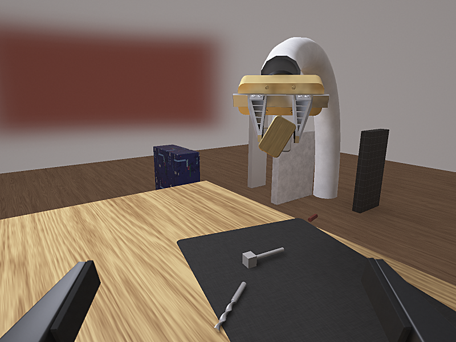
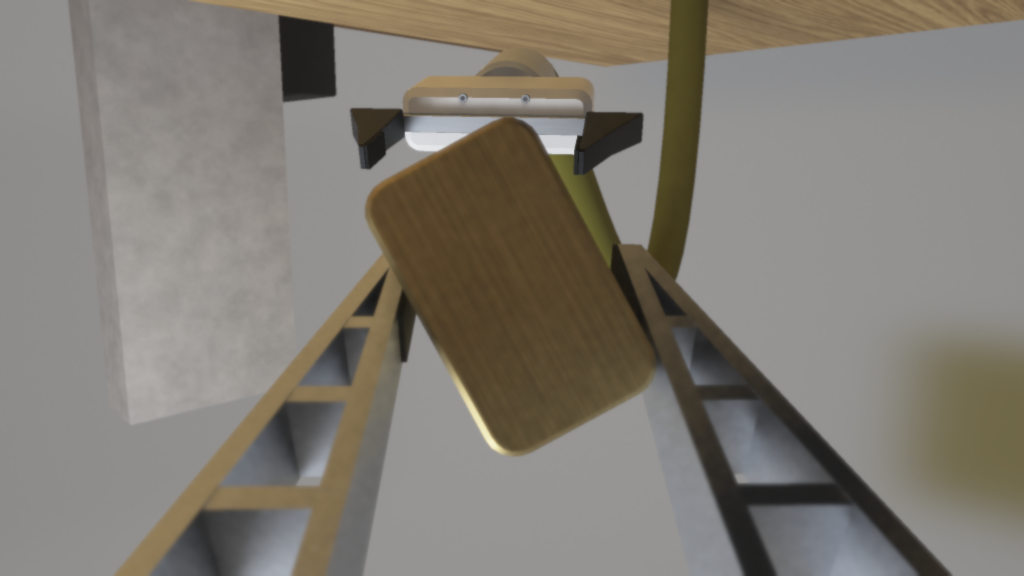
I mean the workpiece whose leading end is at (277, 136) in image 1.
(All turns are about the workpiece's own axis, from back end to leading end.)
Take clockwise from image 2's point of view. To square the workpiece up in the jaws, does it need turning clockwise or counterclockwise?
Clockwise
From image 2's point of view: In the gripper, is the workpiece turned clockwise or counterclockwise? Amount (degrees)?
Counterclockwise, 29°
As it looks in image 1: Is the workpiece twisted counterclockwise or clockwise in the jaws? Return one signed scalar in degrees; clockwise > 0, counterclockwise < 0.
29
